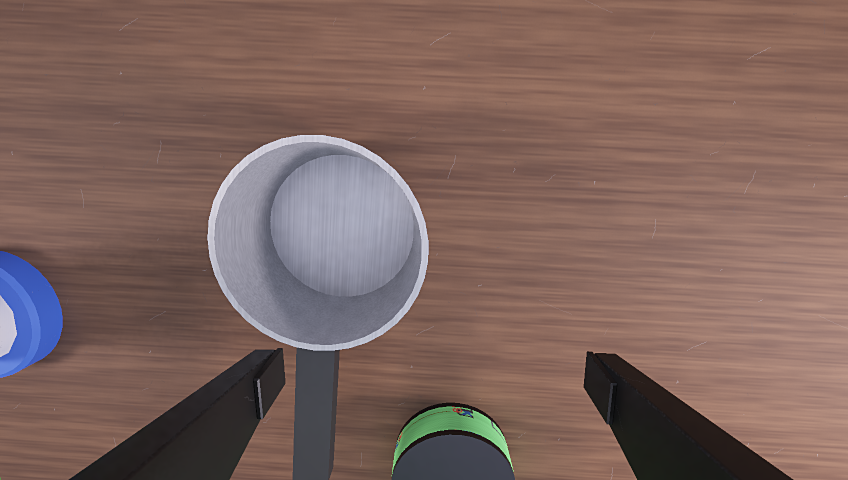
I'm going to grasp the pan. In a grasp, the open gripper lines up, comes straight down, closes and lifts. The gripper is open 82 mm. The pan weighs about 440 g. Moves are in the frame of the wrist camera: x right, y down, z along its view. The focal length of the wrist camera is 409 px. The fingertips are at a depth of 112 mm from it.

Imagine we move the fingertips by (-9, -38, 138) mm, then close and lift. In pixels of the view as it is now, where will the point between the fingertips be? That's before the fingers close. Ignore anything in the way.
(414, 235)

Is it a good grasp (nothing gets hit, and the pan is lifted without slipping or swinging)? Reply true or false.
true

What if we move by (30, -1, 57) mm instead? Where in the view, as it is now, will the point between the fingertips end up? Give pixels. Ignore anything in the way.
(502, 322)

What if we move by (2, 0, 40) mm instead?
(436, 333)
